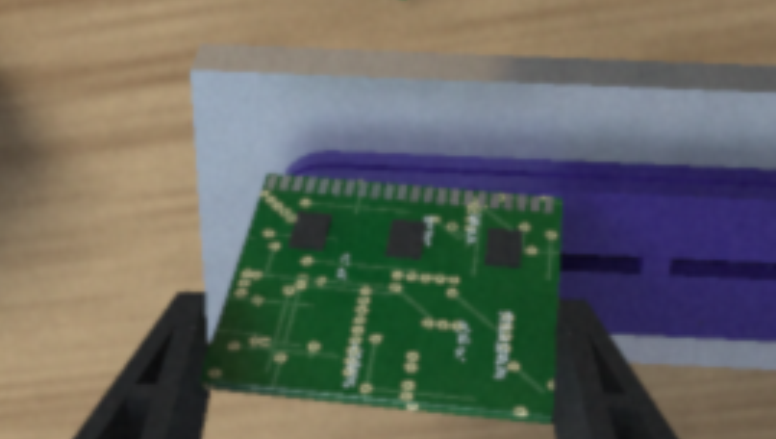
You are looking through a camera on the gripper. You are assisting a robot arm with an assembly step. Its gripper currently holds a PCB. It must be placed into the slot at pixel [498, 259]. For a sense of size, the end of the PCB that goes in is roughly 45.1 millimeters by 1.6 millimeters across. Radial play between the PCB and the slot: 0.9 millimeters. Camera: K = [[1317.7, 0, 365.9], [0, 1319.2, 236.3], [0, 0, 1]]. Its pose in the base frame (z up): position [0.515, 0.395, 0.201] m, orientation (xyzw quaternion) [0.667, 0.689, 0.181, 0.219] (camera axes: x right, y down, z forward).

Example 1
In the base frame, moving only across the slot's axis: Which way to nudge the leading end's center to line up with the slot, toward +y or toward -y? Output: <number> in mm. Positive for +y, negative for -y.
14.3

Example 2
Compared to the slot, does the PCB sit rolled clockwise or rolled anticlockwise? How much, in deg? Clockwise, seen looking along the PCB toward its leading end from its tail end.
0°

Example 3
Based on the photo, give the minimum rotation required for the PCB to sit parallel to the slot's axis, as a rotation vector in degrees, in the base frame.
[-5, -7, 0]

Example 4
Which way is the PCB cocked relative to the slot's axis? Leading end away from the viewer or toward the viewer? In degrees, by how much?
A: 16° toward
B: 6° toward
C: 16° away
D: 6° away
B

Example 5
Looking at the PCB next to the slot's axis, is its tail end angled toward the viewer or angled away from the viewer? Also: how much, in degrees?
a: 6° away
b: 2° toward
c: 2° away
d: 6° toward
a

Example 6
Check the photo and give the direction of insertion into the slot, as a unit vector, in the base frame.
[0.00, 0.00, -1.00]

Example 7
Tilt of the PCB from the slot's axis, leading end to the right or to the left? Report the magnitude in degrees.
right, 5°

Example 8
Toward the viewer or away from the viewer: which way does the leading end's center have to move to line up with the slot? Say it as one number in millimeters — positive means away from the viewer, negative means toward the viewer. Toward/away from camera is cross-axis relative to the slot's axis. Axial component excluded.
18.2

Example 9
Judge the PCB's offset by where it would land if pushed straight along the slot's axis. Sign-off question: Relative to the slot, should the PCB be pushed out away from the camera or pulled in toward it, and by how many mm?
Out away from the camera, 18.2 mm

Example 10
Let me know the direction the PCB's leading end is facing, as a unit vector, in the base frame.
[-0.12, 0.08, -0.99]
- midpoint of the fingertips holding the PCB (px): (380,345)
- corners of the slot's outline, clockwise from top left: (355,244), (643,256), (641,274), (355,261)
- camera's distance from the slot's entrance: 21.7 cm
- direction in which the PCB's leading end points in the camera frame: [0.14, -0.63, 0.76]
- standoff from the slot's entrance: 8.0 mm
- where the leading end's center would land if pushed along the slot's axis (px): (414,162)
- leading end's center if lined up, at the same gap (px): (499,287)
